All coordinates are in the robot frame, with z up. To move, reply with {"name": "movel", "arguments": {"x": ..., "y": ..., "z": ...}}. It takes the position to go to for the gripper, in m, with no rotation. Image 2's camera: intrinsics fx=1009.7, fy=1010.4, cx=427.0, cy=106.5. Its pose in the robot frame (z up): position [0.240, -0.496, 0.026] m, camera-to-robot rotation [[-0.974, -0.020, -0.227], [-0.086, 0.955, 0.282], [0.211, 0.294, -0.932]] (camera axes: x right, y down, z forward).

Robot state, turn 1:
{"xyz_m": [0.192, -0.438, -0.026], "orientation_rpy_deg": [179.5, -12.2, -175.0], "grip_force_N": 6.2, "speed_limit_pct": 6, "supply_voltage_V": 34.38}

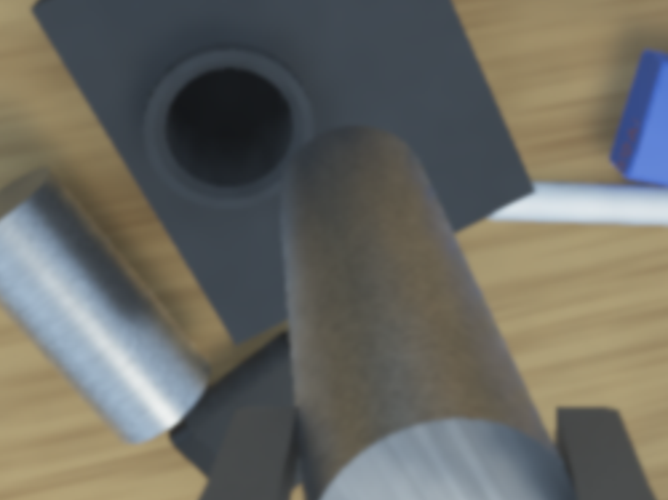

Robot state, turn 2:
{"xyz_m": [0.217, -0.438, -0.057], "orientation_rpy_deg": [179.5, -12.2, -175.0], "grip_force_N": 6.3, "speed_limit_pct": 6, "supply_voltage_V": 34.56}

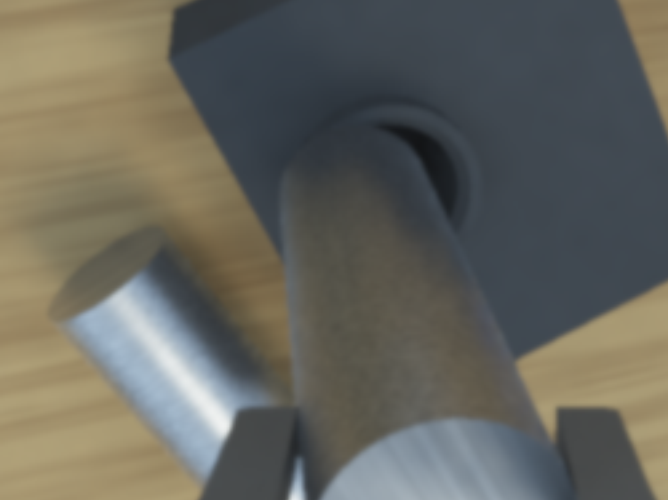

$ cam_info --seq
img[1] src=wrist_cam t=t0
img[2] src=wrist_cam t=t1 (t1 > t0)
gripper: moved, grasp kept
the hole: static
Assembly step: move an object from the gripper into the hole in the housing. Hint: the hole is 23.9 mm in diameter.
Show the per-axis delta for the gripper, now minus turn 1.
[0.025, 0.000, -0.031]
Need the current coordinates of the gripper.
[0.217, -0.438, -0.057]
